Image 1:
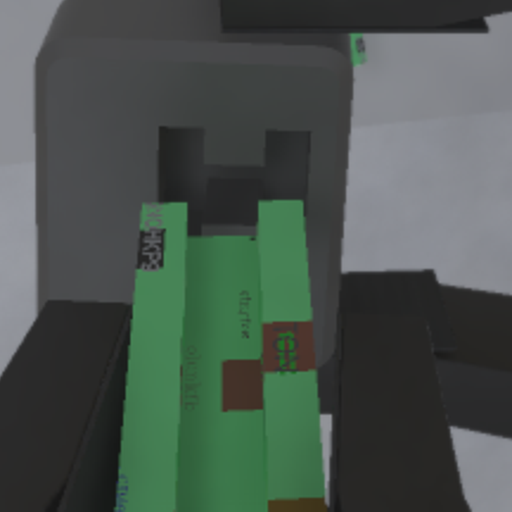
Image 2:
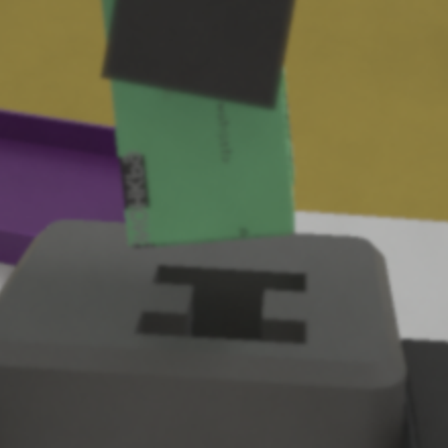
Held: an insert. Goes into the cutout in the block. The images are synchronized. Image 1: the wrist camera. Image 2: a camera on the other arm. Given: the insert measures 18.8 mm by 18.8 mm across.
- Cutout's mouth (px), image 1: x=232, y=195
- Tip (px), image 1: x=222, y=258
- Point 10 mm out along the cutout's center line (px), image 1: x=228, y=242
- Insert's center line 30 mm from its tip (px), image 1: x=221, y=478
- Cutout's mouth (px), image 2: x=226, y=301
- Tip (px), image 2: x=217, y=210
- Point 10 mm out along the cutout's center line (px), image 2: x=230, y=220
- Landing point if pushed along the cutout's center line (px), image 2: x=214, y=298
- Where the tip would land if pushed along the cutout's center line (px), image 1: x=227, y=206

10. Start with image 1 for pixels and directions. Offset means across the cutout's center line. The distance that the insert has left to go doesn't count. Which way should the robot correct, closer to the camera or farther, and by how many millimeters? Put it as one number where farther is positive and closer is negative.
-2 mm

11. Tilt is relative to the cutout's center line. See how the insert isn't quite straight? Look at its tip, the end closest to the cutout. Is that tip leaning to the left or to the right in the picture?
Left

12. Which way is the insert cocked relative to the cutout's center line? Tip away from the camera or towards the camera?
Towards

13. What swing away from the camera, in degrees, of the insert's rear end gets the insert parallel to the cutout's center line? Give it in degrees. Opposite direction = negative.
-7.8
